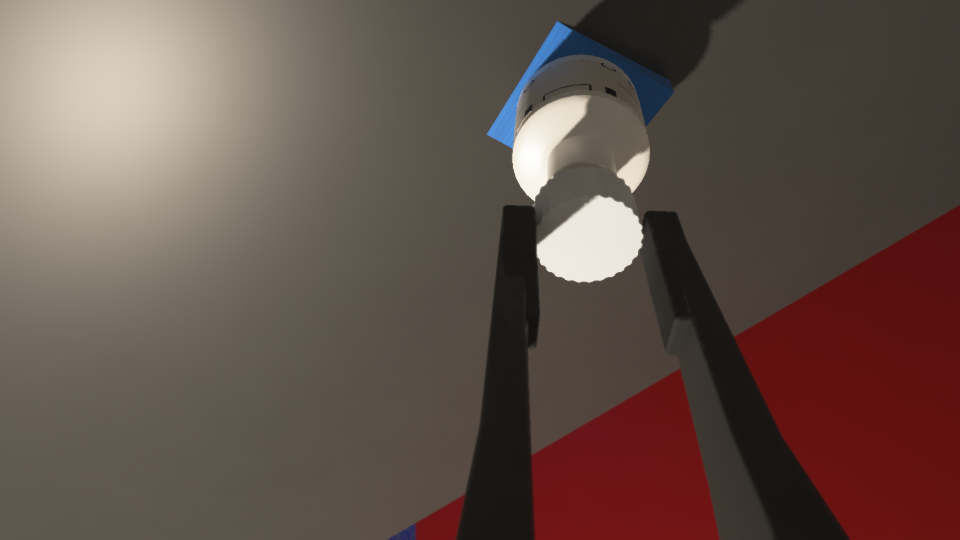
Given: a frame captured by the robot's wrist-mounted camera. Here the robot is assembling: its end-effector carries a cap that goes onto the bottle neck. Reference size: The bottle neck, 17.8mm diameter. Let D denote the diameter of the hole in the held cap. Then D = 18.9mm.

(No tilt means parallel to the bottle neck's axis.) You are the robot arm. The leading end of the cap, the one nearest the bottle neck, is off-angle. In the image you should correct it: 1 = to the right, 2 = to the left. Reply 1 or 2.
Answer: 1
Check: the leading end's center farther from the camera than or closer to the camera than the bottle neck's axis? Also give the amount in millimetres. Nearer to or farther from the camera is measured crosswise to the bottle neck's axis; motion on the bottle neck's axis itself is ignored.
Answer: 0.5 mm closer
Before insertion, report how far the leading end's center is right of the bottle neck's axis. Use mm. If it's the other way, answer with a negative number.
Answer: -0.2
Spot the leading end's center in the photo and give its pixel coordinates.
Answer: [583, 210]
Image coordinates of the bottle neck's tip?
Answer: [582, 192]
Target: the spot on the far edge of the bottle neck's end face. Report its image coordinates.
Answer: [584, 222]
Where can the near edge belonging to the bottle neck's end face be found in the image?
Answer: [580, 161]
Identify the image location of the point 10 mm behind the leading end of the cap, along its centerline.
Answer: [586, 235]
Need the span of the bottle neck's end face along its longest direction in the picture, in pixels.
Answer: 73
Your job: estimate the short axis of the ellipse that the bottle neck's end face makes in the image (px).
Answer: 60
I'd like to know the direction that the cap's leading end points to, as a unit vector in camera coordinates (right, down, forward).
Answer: [0.04, -0.63, 0.78]
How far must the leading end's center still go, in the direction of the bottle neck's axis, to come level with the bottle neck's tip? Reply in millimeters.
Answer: 8.5 mm
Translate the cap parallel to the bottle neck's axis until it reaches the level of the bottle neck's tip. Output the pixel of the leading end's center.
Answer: [581, 191]
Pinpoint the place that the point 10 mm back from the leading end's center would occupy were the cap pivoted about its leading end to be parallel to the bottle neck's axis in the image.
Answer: [584, 235]
